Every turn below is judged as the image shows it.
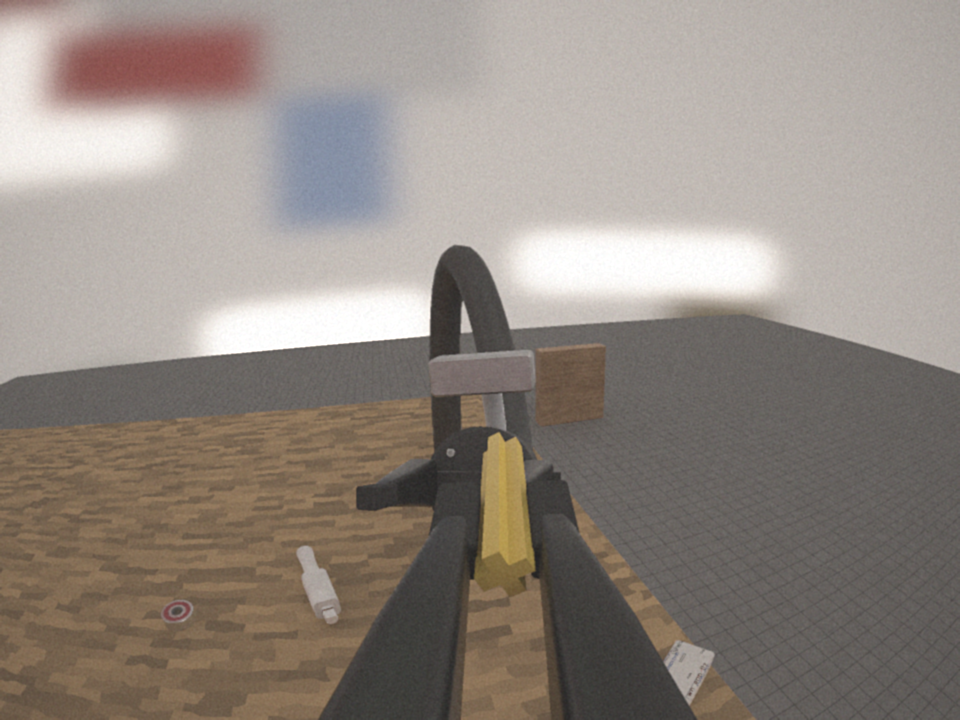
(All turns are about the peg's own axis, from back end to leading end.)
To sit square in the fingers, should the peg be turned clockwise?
Yes

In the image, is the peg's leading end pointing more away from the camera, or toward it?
Away

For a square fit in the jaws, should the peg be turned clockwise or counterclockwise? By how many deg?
27° clockwise
